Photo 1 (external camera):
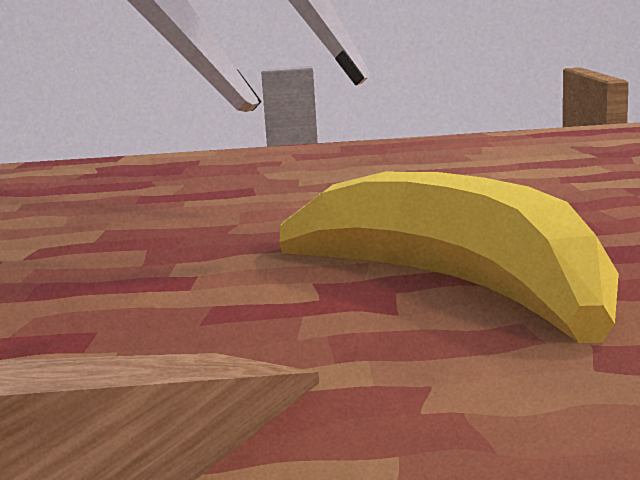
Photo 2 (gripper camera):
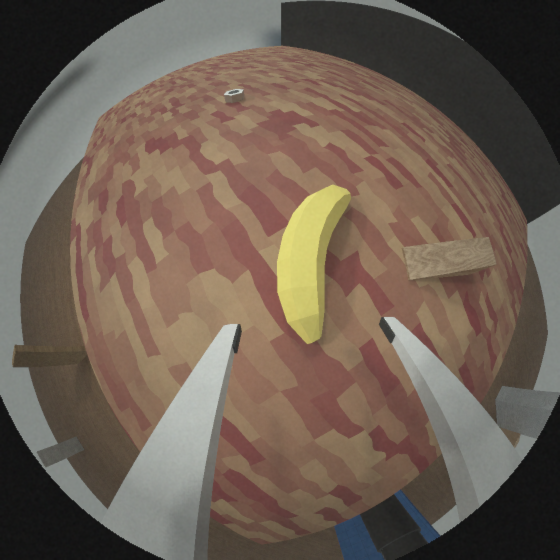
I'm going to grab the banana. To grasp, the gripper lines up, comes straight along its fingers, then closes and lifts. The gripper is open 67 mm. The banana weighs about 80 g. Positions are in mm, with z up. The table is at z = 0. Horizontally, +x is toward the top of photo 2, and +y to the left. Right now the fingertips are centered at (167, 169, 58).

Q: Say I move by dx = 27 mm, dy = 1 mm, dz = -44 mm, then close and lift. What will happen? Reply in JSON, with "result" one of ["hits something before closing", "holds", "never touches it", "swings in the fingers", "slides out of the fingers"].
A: {"result": "holds"}

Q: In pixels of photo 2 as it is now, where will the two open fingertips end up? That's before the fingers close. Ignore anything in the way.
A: (254, 287) and (346, 285)
